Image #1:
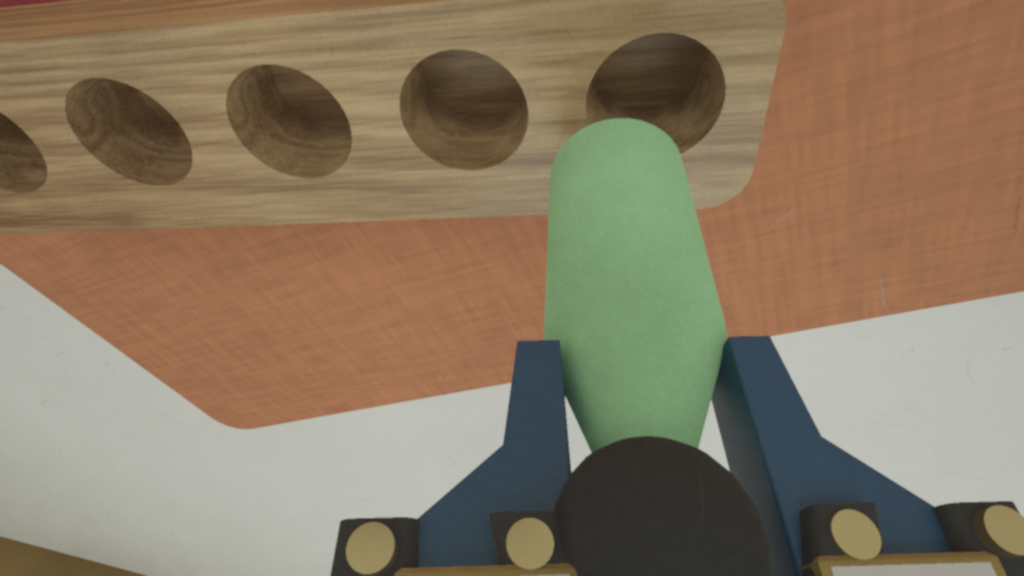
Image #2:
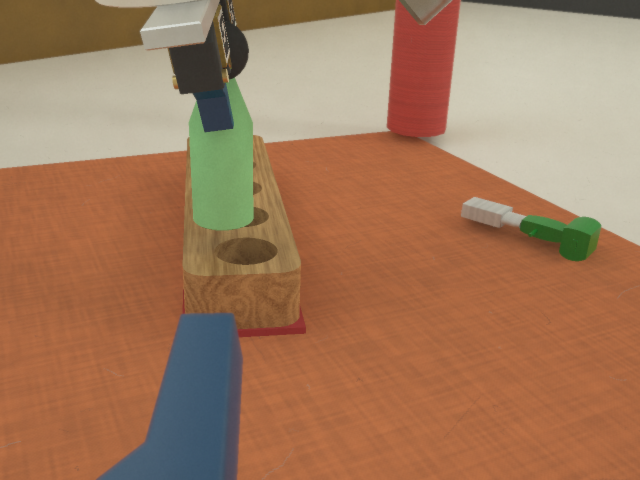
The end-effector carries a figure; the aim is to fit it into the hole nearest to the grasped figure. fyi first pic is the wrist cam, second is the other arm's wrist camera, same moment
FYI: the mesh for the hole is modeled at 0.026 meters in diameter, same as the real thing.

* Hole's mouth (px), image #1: (654, 102)
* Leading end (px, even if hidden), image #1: (615, 176)
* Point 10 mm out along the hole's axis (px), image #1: (659, 129)
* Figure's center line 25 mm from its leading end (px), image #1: (624, 266)
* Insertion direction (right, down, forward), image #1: [0.08, -0.70, 0.71]
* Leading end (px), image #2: (223, 218)
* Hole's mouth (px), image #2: (246, 250)
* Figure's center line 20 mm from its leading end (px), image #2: (222, 172)
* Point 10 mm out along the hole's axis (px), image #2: (245, 228)
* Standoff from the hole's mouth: 11.3 mm
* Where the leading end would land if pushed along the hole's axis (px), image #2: (224, 243)
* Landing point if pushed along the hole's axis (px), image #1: (612, 145)
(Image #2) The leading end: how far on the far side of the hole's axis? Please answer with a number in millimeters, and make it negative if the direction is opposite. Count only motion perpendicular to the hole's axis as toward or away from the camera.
+7.3
